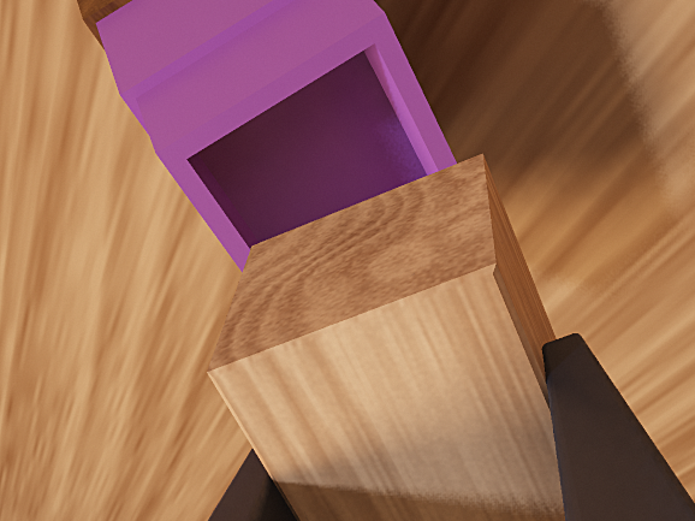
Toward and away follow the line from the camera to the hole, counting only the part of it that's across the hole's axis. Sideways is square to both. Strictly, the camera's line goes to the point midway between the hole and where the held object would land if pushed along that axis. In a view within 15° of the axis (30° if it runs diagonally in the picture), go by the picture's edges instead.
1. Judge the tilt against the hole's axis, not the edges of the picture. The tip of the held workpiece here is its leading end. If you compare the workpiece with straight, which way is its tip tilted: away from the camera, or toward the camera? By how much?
Away from the camera, 16 degrees
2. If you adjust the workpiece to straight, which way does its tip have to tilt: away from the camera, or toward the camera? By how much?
Toward the camera, 16 degrees
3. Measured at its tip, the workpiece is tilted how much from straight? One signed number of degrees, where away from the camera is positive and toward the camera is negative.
+16°
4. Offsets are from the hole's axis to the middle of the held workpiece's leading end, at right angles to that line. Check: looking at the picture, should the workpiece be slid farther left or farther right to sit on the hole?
Farther left
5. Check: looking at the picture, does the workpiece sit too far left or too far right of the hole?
Too far right
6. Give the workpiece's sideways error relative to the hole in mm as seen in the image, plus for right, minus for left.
+0.7 mm
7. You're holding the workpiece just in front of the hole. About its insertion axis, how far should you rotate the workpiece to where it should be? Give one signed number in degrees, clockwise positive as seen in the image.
-3°
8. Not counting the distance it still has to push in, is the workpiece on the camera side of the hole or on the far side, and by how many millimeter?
On the far side, 0.7 mm.
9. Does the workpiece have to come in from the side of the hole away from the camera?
Yes
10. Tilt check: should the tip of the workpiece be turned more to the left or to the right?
left
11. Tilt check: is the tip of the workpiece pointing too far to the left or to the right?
right
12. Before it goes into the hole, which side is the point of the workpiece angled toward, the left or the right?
It's angled toward the right.
